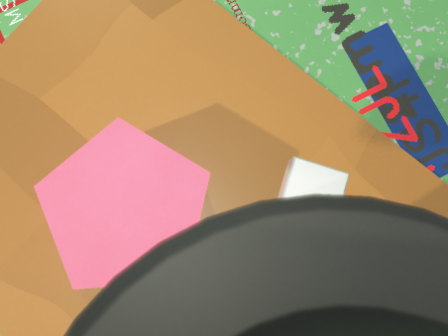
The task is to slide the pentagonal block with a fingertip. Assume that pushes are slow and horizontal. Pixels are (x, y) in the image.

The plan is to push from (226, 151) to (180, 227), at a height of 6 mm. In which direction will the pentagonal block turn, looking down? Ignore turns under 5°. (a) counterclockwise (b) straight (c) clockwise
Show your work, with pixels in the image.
In the image, it goes mostly down.
The center of mass is at (128, 211).
The push's line passes right of the center of mass.
Pushing down, right of the center of mass, turns it clockwise.
Answer: c
